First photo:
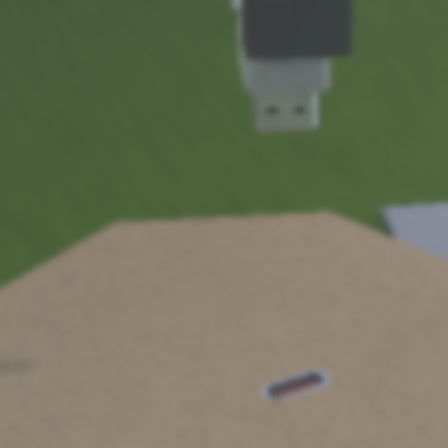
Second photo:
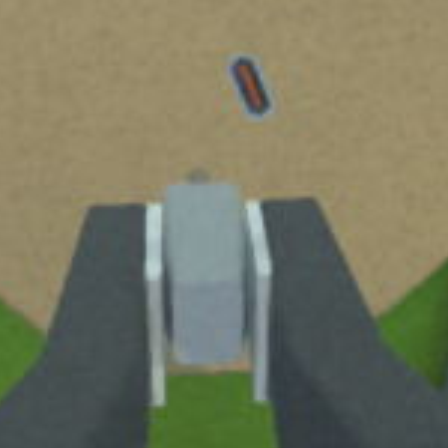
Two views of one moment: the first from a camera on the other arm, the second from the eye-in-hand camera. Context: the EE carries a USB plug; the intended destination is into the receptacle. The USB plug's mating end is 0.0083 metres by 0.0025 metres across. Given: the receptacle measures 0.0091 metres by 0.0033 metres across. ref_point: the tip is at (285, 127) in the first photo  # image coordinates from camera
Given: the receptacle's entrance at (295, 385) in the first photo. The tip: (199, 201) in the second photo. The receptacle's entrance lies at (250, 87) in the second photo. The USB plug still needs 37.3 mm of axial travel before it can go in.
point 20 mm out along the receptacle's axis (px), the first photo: (294, 268)
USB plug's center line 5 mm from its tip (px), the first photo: (285, 94)
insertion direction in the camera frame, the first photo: [-0.10, 0.82, 0.56]
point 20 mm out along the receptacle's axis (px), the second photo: (262, 140)
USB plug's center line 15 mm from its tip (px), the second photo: (204, 266)
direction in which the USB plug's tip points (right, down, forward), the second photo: [0.04, -0.23, 0.97]
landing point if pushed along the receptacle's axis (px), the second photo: (191, 88)
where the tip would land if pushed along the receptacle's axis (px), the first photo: (288, 352)
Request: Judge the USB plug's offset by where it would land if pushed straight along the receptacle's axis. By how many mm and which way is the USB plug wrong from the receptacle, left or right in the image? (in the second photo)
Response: 8 mm left
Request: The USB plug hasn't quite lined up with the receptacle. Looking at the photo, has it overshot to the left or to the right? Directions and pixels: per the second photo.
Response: It has overshot to the left.
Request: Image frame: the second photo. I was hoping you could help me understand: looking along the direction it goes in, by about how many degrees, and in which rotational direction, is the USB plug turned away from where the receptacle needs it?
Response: 21° clockwise
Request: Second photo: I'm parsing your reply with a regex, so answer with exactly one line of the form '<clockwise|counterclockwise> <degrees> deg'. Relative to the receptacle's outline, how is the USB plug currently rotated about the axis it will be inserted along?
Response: clockwise 21 deg
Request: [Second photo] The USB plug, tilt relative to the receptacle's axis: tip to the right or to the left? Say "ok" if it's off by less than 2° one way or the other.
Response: ok
